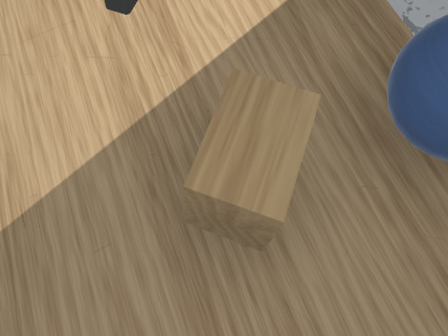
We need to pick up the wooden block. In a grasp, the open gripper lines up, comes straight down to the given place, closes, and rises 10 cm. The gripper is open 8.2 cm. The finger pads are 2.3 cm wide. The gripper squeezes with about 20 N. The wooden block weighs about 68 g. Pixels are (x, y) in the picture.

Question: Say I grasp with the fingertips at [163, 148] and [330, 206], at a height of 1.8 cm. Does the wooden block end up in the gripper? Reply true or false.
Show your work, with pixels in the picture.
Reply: Way in: clear.
The fingers overlap it by 3.0 cm from their tips.
Width at the pads: 3.9 cm
Once gripped, the pads press on it head-on.
Weight: about 68 g
Center of mass: [248, 163], 0.4 cm horizontally from the middle of where it's gripped
The pads can hold that.
Answer: true
